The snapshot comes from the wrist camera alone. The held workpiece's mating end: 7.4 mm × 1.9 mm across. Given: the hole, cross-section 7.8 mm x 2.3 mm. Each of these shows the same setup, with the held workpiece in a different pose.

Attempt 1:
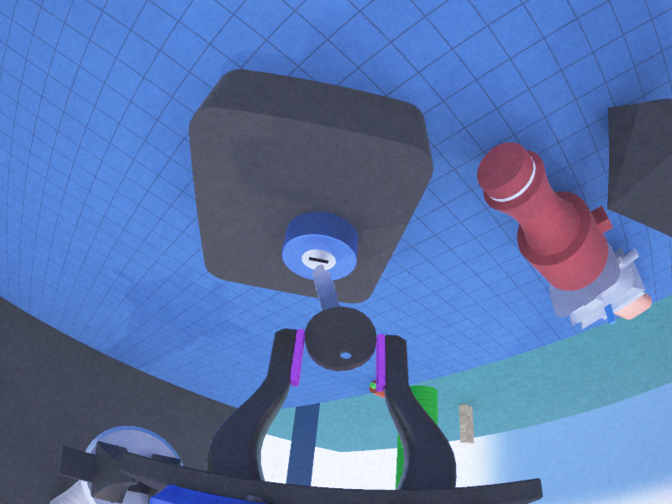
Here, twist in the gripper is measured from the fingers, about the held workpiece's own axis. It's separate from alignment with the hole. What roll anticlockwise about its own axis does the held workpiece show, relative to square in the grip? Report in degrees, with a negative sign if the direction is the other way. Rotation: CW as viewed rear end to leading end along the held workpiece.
+1
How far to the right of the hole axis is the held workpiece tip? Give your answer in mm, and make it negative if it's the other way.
+1
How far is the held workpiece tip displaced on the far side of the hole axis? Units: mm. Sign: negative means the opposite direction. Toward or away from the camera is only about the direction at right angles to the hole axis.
+2
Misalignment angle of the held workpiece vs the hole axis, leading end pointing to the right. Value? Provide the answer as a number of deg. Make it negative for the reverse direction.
-17
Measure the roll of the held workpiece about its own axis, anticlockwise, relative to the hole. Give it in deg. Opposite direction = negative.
+10
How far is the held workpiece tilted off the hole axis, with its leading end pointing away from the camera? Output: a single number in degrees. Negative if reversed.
+10

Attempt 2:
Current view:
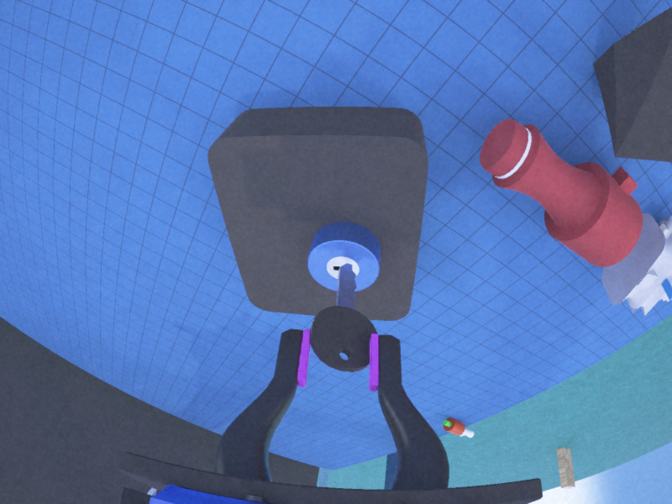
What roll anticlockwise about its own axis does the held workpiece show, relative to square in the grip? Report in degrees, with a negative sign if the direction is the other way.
-18
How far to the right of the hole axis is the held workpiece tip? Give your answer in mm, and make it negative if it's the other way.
+2
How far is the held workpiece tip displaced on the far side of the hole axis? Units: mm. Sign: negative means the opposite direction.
-5
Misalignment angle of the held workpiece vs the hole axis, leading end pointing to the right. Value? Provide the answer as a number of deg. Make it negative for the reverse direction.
-4
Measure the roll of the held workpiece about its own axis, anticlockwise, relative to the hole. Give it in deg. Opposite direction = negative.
-23
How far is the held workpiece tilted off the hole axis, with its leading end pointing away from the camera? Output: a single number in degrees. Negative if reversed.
-1

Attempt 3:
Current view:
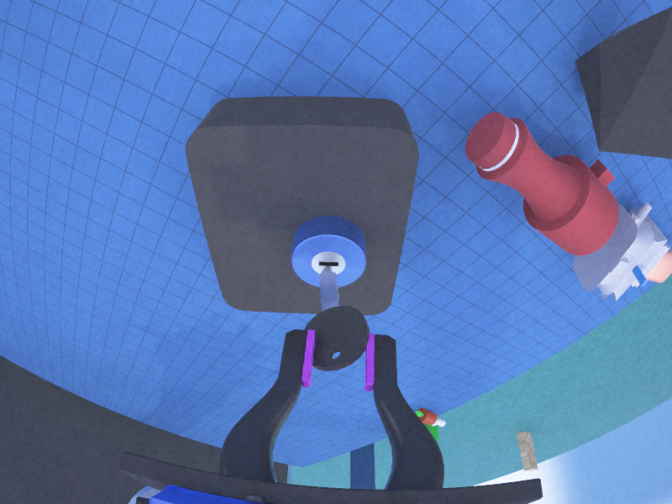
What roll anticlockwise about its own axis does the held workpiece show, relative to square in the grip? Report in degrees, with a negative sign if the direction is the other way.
+24
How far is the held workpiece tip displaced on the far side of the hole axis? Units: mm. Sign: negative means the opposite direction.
+2
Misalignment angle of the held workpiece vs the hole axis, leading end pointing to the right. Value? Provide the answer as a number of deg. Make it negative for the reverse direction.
-5
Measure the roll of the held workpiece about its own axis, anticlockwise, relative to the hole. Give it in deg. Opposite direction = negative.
+24
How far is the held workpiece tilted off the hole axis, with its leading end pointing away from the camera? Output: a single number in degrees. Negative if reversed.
+2

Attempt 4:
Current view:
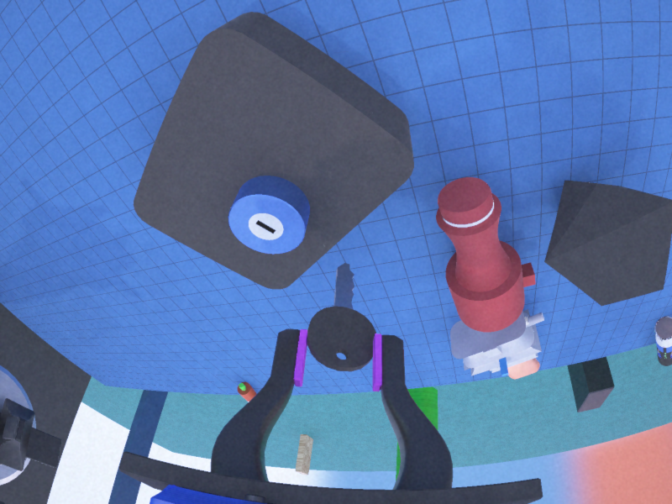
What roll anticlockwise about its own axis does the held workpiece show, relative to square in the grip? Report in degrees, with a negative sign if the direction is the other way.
-13
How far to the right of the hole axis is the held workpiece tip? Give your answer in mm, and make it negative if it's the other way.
+33
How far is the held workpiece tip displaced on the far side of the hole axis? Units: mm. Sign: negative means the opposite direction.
+11
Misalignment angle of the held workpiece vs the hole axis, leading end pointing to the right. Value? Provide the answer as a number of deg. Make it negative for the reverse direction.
-2
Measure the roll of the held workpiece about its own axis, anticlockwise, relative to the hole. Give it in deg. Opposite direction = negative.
+22
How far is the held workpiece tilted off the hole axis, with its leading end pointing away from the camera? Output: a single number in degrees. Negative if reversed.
+2

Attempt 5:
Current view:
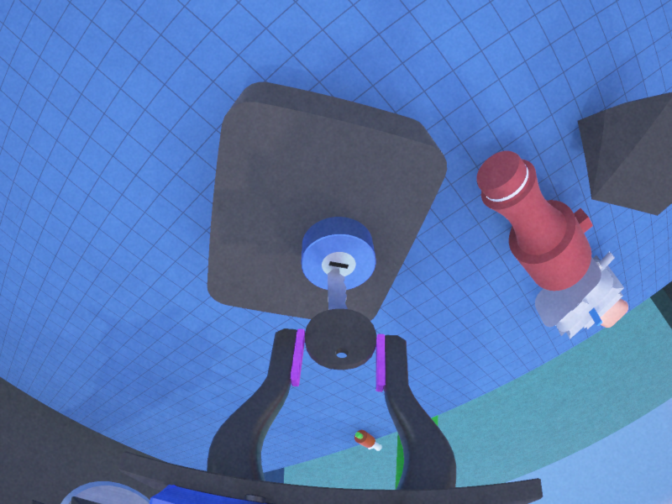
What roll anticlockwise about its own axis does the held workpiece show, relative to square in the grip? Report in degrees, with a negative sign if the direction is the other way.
0
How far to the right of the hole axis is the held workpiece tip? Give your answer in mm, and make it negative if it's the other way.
-1
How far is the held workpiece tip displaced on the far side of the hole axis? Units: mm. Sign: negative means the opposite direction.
+3
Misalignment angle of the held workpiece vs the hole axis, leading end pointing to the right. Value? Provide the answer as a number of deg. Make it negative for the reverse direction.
0
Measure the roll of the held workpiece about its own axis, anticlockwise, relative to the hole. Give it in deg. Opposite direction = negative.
+14
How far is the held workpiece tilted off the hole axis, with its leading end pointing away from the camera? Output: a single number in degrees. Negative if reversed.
0

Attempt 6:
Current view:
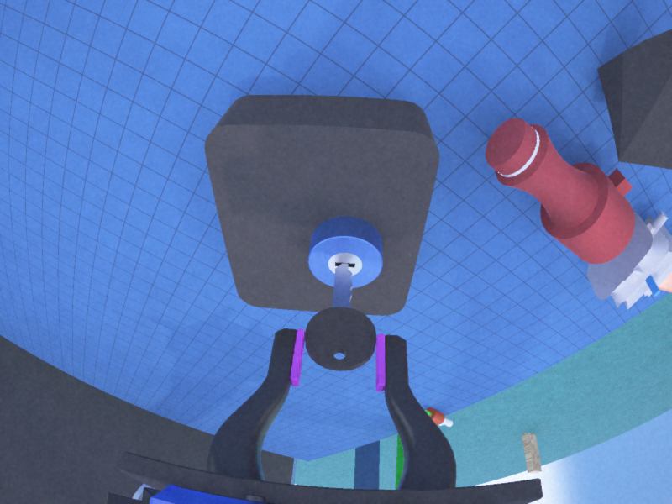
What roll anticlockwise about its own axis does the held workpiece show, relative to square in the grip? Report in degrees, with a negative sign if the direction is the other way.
0
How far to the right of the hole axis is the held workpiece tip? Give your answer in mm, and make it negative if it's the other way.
0
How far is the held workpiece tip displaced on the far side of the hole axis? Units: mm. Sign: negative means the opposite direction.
0
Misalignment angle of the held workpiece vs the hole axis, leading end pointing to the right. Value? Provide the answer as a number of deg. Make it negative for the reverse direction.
0
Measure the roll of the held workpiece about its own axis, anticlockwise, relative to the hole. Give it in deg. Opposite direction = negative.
0
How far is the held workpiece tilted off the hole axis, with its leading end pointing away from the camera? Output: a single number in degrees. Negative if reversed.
0

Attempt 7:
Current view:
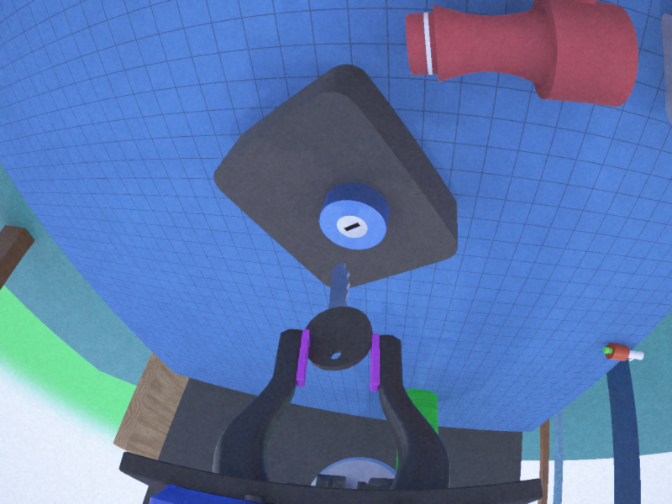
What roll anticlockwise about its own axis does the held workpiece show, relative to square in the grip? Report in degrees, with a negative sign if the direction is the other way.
+17
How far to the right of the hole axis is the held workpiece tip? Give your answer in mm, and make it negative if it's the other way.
0
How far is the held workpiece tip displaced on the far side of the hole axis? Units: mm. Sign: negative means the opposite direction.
0
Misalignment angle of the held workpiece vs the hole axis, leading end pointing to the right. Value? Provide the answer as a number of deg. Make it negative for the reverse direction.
-8
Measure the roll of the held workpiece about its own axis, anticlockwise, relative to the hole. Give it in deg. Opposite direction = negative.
-22
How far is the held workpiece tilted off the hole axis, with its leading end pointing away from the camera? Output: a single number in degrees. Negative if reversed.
+7

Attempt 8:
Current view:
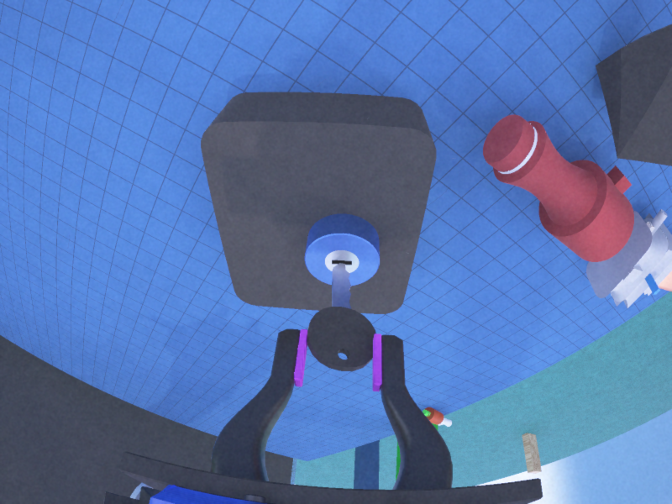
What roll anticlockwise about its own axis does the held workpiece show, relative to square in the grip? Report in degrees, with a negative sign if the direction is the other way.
-14
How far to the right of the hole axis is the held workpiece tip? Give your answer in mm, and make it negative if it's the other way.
0
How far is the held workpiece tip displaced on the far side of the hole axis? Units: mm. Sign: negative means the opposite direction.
+1
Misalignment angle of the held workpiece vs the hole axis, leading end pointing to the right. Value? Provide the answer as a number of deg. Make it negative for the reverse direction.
-3
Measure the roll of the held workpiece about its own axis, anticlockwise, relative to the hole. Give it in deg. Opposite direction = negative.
-14
